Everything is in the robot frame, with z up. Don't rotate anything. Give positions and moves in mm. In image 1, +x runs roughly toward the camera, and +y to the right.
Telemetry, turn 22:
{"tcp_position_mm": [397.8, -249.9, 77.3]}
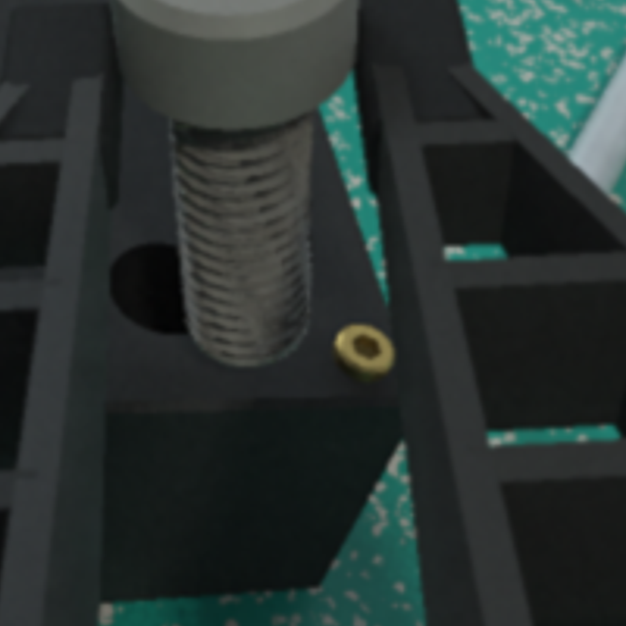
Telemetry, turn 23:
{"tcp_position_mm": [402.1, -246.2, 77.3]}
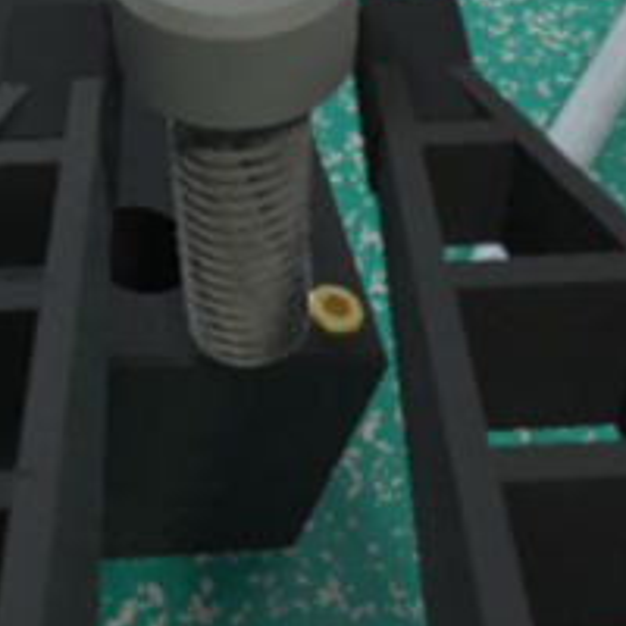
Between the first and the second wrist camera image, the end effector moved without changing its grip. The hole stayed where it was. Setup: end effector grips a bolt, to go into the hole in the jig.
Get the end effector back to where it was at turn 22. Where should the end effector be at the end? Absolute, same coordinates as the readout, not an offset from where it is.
[397.8, -249.9, 77.3]
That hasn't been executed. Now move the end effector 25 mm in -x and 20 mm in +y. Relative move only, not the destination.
[-25.0, 20.0, 0.0]
